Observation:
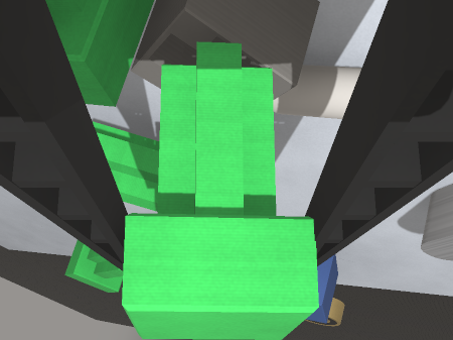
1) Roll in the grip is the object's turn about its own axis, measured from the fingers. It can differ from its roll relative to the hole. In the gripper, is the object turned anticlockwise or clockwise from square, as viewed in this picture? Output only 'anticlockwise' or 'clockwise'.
clockwise

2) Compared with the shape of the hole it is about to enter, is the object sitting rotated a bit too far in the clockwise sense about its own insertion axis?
No

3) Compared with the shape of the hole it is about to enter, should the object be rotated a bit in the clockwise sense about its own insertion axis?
Yes

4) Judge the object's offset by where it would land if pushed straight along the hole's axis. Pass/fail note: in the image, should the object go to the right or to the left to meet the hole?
To the left

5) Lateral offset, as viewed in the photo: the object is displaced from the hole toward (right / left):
Right

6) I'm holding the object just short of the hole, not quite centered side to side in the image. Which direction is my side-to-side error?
Rightward.

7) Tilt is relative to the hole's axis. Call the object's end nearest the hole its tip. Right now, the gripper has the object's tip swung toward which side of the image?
Left

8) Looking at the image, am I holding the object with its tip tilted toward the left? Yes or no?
Yes

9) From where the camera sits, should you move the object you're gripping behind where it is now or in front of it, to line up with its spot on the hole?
Behind

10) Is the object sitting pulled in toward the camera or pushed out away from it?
Pulled in toward the camera, 6.9 mm.
